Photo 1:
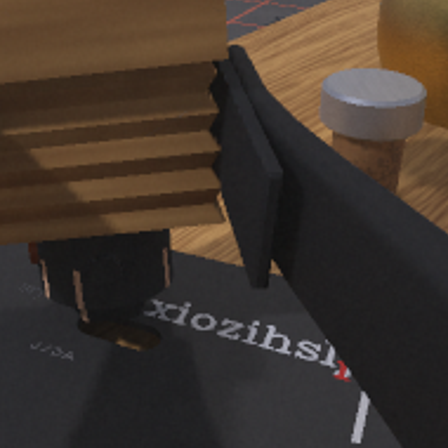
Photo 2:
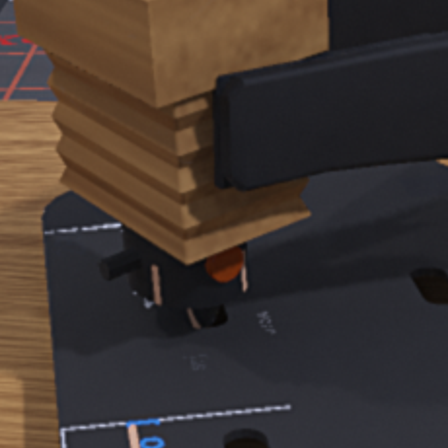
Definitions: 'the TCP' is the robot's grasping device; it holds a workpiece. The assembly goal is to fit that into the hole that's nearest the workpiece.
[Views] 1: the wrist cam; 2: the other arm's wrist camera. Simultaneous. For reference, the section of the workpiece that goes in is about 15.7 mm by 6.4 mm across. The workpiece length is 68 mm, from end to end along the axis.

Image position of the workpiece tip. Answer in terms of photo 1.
(111, 313)

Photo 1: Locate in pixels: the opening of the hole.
(118, 330)

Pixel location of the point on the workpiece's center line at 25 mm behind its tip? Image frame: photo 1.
(97, 192)

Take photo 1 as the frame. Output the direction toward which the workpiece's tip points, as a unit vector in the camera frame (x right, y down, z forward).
[0.11, 0.94, 0.31]

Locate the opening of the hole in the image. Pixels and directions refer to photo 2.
(205, 307)

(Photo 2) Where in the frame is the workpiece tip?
(190, 313)

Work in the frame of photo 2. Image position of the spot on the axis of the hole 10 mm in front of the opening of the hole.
(203, 257)

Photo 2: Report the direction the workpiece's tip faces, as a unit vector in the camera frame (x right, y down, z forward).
[0.09, 0.87, 0.48]

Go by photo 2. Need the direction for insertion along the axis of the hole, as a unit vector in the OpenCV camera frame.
[0.07, 0.91, 0.40]

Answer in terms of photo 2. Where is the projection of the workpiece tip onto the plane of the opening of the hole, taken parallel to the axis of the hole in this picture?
(190, 316)

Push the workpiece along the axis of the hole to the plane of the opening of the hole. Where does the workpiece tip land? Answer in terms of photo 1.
(111, 315)

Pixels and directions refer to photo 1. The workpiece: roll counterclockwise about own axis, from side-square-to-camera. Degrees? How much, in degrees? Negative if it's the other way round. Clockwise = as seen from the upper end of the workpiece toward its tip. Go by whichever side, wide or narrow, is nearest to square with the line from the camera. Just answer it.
-1

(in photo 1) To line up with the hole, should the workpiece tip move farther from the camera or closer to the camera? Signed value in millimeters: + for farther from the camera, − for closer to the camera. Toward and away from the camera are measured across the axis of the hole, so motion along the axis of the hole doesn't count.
-4.1

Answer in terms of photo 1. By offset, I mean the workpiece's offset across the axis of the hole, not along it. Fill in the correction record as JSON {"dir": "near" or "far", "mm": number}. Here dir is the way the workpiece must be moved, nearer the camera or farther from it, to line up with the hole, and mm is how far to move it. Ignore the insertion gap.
{"dir": "near", "mm": 4.1}

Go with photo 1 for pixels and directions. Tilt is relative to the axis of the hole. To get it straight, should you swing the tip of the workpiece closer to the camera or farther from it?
farther

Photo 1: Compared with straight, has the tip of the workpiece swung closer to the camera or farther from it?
closer

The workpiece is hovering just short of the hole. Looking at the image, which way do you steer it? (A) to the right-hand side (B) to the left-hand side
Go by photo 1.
A

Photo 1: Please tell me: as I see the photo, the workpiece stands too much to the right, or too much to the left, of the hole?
Too much to the left

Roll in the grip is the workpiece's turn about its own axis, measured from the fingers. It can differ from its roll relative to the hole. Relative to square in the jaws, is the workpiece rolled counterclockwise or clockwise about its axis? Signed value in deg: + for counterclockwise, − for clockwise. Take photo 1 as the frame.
0

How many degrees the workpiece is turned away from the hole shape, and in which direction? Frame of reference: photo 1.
28° counterclockwise

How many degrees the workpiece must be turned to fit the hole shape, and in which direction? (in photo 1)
28° clockwise

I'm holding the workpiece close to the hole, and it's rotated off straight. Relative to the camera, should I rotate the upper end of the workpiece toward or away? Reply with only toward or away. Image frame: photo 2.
away

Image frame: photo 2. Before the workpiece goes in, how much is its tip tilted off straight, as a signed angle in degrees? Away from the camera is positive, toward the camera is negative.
+5°
